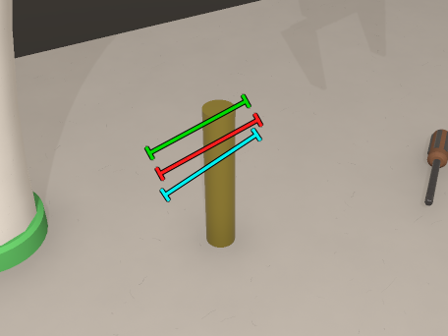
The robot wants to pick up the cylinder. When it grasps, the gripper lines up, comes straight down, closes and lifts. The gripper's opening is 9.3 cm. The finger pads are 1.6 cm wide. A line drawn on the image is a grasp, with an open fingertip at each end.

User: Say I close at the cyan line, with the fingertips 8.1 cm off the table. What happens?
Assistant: It's held firmly, and lifts cleanly.
